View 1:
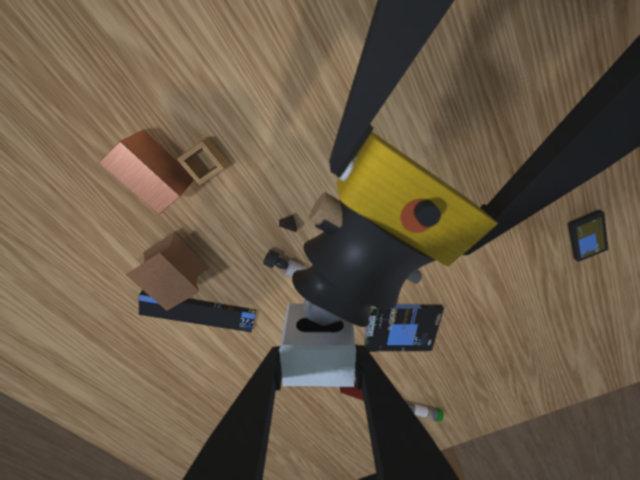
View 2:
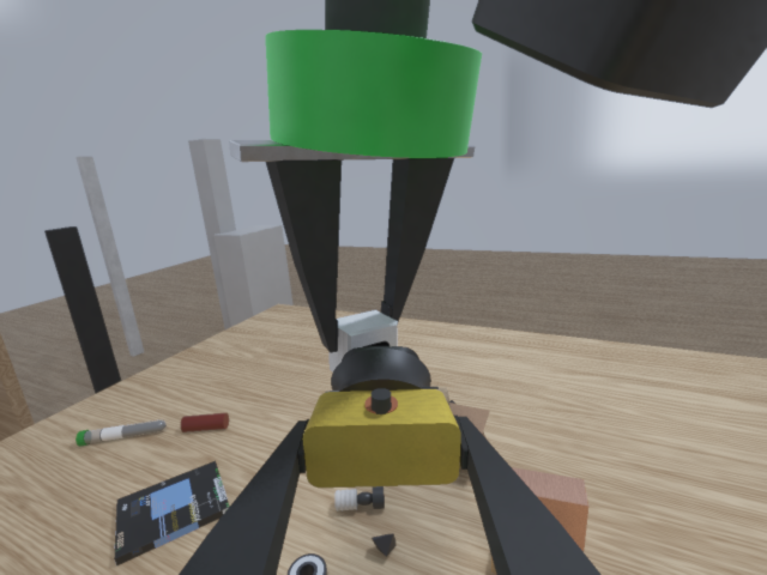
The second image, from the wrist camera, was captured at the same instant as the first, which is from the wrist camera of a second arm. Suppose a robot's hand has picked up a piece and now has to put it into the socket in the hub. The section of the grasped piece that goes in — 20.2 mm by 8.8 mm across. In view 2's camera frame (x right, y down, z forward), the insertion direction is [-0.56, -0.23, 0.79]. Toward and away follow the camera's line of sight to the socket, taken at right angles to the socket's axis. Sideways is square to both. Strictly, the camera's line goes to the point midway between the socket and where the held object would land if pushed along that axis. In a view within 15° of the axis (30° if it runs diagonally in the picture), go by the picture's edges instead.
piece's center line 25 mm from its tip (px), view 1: [348, 277]
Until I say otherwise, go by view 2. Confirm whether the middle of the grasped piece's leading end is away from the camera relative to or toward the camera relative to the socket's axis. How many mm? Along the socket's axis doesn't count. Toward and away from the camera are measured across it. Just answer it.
2 mm away
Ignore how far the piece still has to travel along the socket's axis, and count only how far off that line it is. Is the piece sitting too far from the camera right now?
Yes
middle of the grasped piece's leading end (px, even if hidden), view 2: [380, 354]
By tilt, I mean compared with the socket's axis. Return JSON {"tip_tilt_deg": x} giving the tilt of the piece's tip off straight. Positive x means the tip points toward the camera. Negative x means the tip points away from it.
{"tip_tilt_deg": -25}
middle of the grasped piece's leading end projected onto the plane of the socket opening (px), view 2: [376, 351]
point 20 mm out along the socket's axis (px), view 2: [396, 367]
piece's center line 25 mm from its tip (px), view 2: [380, 379]
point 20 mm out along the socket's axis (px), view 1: [319, 286]
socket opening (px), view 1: [319, 324]
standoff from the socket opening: 3 mm
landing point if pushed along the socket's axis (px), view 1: [315, 324]
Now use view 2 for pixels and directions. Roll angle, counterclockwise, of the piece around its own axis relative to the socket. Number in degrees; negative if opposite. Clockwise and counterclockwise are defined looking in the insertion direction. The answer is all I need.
2
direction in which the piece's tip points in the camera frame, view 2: [-0.02, -0.30, 0.95]
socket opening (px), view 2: [373, 351]
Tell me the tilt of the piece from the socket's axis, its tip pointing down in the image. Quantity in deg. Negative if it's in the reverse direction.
-22
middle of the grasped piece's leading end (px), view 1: [315, 318]
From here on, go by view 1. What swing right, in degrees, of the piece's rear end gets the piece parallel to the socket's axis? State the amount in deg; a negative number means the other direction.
-33
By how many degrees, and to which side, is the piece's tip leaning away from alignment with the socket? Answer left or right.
33 degrees, left
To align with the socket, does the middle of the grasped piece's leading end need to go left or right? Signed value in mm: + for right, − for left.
2
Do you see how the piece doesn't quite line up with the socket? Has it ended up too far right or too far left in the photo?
It's ended up too far left.
